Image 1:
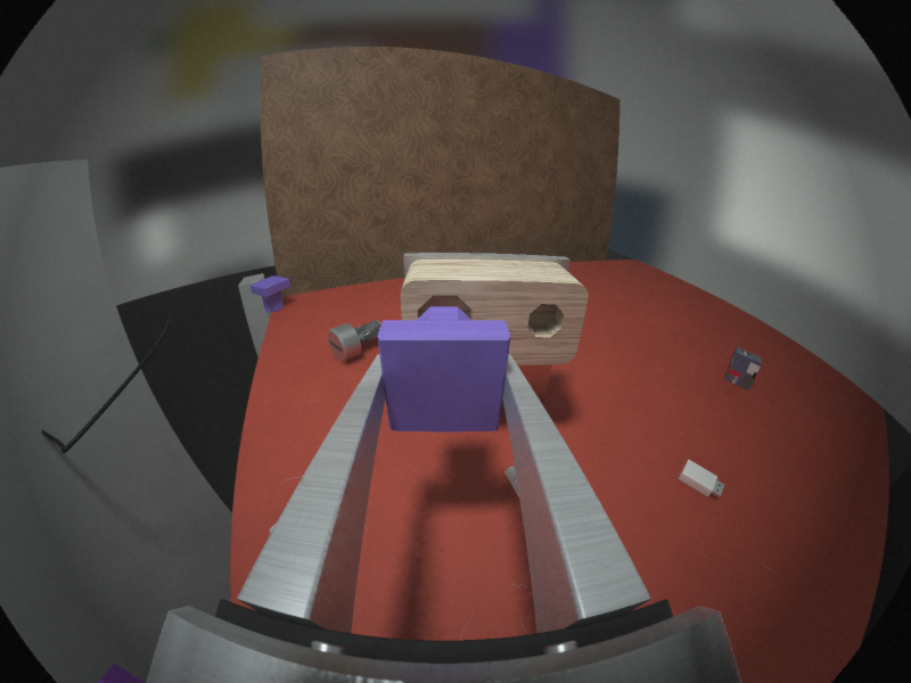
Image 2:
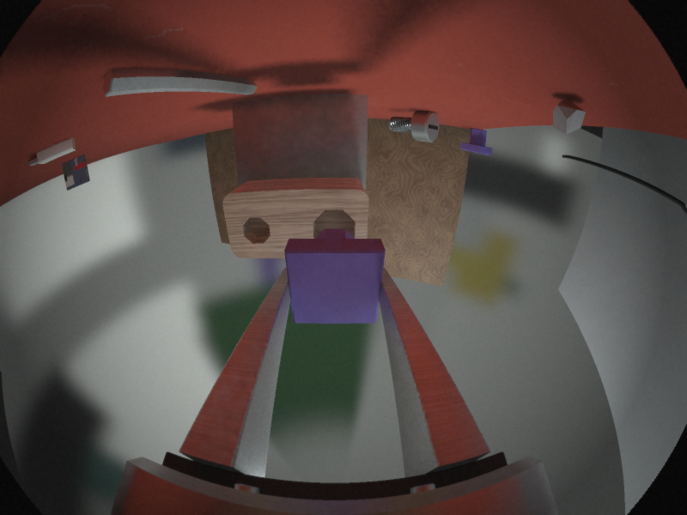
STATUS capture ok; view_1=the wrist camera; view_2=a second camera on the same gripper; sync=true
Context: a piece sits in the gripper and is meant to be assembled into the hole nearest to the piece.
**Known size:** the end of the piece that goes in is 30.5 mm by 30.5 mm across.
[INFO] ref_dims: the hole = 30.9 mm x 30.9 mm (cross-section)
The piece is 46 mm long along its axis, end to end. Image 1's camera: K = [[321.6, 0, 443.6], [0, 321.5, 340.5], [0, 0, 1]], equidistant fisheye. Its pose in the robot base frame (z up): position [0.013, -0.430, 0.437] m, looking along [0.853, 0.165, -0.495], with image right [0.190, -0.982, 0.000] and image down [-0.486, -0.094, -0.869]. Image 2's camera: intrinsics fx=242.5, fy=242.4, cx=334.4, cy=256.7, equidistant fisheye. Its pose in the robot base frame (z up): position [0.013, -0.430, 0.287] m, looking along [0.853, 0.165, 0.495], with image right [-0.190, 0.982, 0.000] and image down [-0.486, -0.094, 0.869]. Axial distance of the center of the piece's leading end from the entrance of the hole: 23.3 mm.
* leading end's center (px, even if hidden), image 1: (444, 333)
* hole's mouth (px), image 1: (444, 320)
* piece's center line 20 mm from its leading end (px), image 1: (444, 355)
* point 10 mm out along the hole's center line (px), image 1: (445, 328)
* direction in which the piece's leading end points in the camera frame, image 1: [0.00, -0.49, 0.87]
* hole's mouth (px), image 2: (334, 229)
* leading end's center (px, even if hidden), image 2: (334, 249)
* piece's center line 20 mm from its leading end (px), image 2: (334, 265)
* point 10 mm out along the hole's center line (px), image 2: (334, 235)
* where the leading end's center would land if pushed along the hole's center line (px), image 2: (334, 234)
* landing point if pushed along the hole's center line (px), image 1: (444, 314)

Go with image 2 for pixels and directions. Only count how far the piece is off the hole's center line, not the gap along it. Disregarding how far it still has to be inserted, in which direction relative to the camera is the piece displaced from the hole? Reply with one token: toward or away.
away

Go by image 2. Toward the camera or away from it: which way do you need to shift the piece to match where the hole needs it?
Toward

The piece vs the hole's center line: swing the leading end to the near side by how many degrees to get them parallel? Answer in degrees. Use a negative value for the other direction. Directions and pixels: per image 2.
0

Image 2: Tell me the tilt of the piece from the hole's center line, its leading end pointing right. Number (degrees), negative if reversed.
0

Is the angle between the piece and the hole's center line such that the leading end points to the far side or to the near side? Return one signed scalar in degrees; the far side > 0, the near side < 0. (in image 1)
0

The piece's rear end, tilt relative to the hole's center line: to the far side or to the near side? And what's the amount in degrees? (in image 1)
0°
